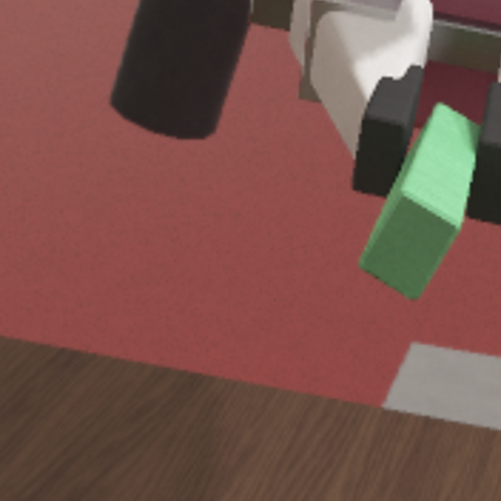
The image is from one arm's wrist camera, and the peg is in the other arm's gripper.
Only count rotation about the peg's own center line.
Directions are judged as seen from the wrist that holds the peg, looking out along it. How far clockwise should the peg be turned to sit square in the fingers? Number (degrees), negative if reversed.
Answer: 18.5

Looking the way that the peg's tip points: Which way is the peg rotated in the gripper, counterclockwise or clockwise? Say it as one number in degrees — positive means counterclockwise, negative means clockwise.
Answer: 18.5

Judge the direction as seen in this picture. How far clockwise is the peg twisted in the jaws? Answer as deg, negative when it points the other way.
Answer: 18.5
